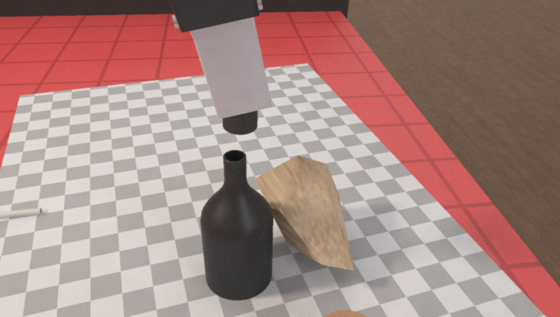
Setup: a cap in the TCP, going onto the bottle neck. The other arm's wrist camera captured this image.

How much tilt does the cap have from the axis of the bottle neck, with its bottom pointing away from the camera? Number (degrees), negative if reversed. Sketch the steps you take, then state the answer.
If it were straight, the cap would be seen about 59° from end-on
It's seen about 58° from end-on
Its back end leans 59 - 58 = 1° toward the camera, so its bottom points away from the camera
Answer: 1
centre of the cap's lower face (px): (240, 125)
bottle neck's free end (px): (234, 155)
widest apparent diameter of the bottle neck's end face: 23 px
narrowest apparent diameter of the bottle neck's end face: 13 px
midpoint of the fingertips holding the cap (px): (242, 92)
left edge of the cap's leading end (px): (222, 125)
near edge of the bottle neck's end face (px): (234, 162)
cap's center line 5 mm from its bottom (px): (240, 116)
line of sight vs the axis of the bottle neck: 56 degrees
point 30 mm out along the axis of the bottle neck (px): (232, 102)
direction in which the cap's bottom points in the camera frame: [-0.06, 0.81, 0.59]
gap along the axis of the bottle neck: 17.4 mm
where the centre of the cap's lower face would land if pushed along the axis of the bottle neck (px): (241, 155)
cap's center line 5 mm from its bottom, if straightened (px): (239, 116)
